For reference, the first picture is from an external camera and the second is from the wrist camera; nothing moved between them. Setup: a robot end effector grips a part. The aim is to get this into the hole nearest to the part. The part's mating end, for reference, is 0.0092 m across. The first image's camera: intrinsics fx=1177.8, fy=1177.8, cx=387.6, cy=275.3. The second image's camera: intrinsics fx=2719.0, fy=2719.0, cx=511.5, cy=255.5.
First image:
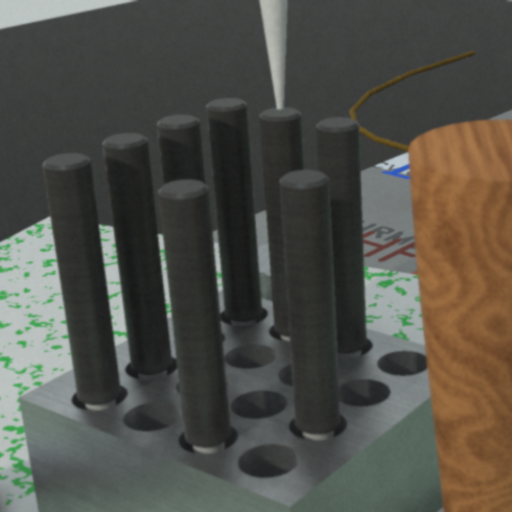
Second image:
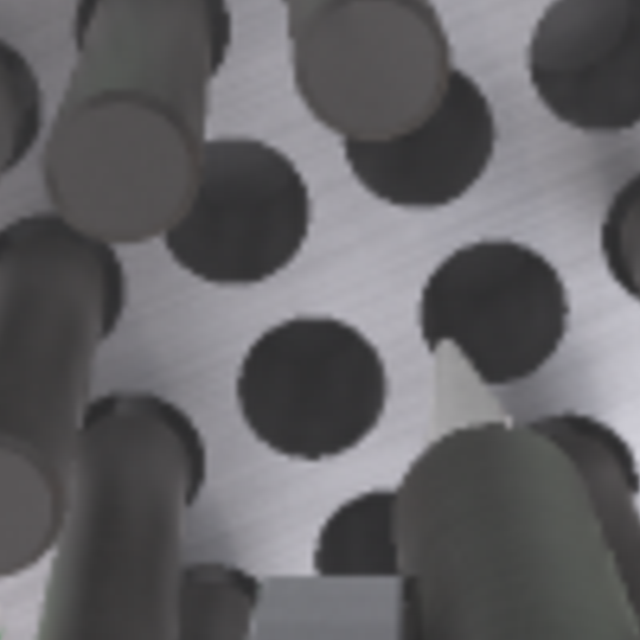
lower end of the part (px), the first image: [280, 108]
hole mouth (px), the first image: [305, 373]
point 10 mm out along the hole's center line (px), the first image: [303, 344]
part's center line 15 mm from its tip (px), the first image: [277, 55]
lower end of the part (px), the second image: [446, 351]
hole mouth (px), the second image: [419, 134]
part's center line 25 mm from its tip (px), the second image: [471, 446]
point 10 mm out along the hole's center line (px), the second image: [424, 152]
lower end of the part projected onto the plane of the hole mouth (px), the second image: [391, 145]
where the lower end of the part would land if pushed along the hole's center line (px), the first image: [296, 371]
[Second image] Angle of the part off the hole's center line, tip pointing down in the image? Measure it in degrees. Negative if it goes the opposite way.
0
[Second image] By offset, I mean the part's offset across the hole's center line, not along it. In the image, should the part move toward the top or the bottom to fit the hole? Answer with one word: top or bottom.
top
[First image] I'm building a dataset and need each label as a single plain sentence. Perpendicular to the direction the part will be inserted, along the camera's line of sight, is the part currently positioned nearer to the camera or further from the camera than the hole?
It is positioned further from the camera.
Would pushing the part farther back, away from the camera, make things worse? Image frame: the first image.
Yes
